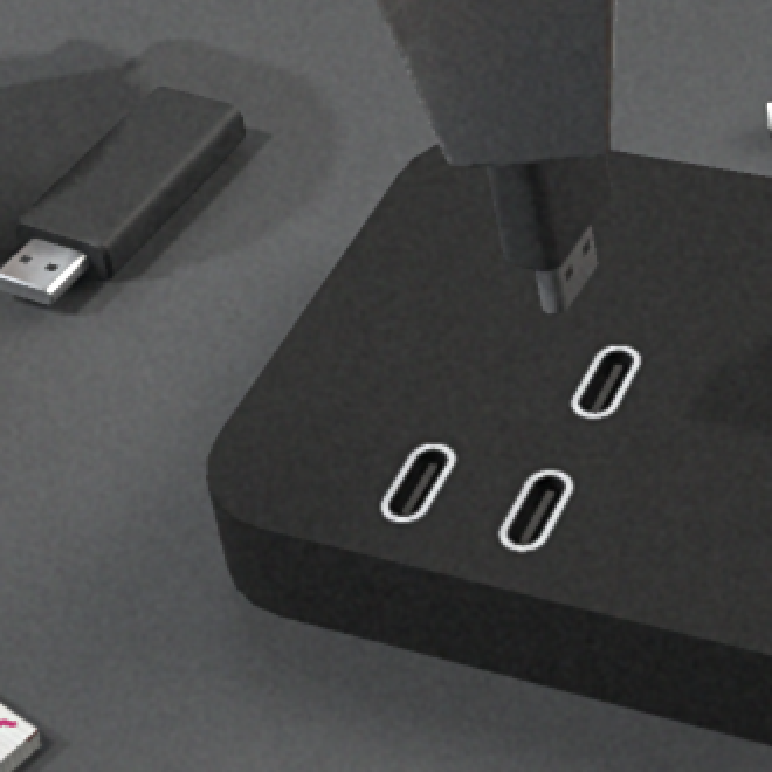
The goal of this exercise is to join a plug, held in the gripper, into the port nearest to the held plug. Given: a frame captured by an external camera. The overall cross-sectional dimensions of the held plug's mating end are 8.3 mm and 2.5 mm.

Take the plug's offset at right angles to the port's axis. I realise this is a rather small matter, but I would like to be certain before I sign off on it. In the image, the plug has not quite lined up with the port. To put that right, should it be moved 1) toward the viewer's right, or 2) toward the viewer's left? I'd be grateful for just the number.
1
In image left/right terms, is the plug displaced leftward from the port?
Yes
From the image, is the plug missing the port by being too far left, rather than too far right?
Yes
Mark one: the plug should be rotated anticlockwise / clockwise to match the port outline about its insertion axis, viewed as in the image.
anticlockwise
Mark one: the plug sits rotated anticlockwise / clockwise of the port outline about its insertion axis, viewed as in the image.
clockwise
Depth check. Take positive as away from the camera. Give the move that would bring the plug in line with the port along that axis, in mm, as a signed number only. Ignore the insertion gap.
+5
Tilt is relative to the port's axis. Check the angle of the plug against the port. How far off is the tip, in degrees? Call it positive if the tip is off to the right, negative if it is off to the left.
+2°
